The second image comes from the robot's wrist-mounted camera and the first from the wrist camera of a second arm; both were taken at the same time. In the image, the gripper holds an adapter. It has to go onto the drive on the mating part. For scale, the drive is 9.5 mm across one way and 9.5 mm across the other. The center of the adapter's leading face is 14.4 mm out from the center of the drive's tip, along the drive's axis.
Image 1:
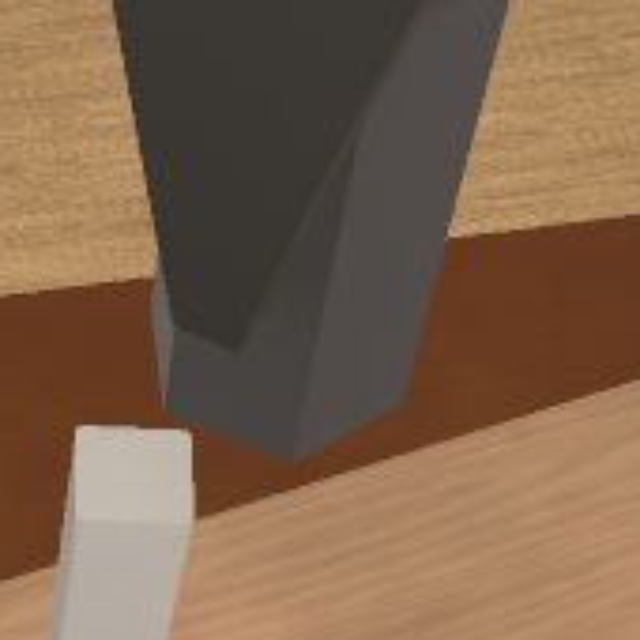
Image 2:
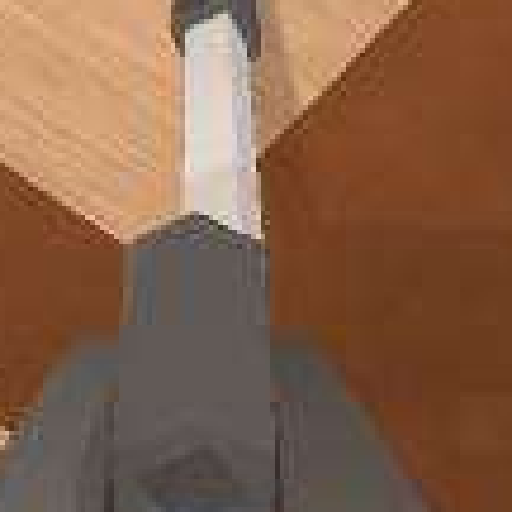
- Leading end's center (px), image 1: [274, 359]
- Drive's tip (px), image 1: [134, 474]
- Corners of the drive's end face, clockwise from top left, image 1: [75, 425], [191, 430], [194, 524], [75, 518]
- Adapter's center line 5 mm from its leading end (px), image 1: [283, 313]
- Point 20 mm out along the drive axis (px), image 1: [163, 304]
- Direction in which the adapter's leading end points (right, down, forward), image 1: [0.00, 0.53, 0.85]
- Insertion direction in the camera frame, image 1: [-0.04, 0.51, 0.86]
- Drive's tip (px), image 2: [223, 261]
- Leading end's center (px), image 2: [195, 272]
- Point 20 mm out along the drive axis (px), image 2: [226, 346]
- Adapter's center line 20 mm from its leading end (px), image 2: [194, 374]
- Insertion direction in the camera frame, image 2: [0.00, -0.61, 0.80]
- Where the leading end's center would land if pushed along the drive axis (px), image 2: [195, 214]
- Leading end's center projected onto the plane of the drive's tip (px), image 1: [245, 477]
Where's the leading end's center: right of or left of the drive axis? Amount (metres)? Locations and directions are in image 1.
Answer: 0.0088 m right
